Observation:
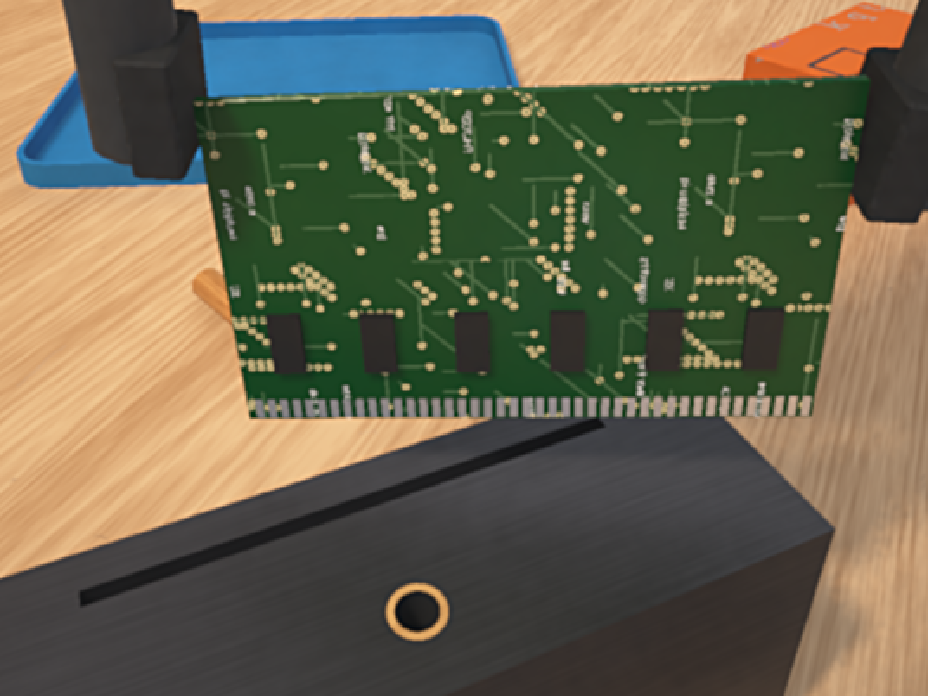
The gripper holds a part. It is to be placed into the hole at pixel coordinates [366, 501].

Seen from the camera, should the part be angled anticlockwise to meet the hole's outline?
Yes

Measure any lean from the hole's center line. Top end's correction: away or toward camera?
toward

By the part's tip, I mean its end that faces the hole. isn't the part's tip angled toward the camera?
yes

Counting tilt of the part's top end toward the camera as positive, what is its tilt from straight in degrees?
-3°

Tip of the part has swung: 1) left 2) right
2

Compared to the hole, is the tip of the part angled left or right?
Right.

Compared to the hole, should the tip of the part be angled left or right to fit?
Left.

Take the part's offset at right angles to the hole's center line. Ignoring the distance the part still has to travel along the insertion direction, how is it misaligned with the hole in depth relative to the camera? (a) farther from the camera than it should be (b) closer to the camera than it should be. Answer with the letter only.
a

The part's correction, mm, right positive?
-25 mm
